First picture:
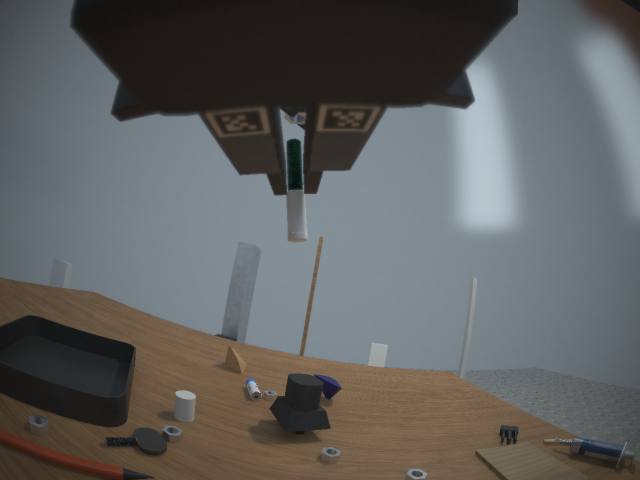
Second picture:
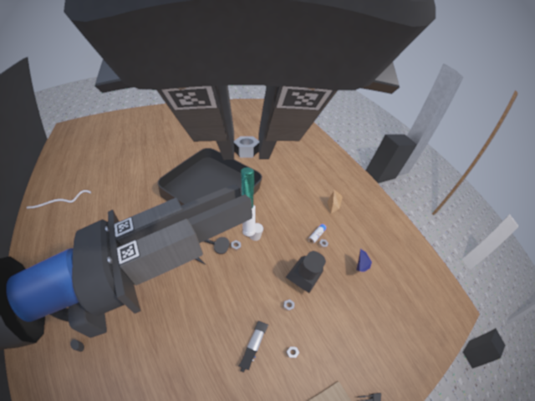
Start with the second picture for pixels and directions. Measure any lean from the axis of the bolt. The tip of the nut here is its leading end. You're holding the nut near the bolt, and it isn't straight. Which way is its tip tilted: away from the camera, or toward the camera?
away
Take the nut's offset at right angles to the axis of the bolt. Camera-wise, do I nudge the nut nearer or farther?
farther
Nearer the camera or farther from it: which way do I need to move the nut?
Farther from it.
